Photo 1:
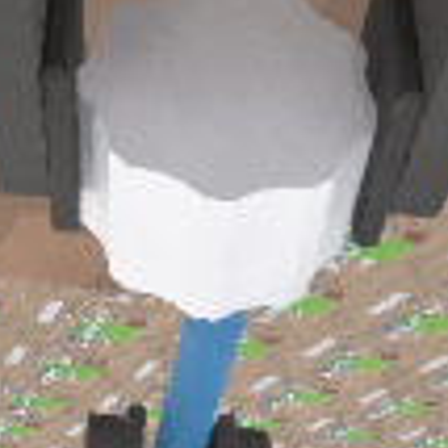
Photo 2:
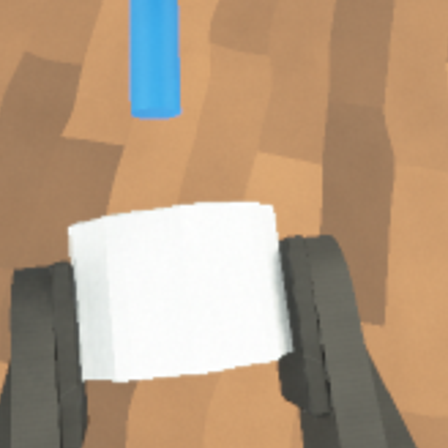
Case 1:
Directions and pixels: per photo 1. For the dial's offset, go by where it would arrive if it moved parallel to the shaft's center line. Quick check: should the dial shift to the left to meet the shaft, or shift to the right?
It should shift to the right.
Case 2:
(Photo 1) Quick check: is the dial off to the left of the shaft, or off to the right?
It's off to the left.
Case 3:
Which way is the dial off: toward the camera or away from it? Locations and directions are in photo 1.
Away from the camera, 3.5 mm.
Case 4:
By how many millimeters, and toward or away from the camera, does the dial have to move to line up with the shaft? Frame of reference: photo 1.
3.5 mm toward the camera.
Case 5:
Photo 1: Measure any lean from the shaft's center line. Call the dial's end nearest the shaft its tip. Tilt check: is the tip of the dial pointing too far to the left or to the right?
right
